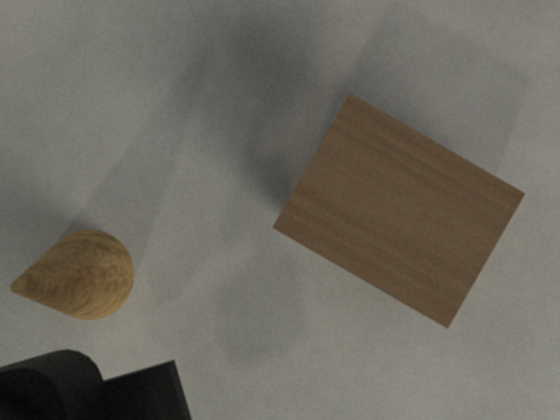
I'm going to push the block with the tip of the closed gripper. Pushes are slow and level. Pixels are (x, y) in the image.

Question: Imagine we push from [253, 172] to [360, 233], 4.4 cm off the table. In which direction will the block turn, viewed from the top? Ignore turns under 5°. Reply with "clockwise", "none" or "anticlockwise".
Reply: anticlockwise
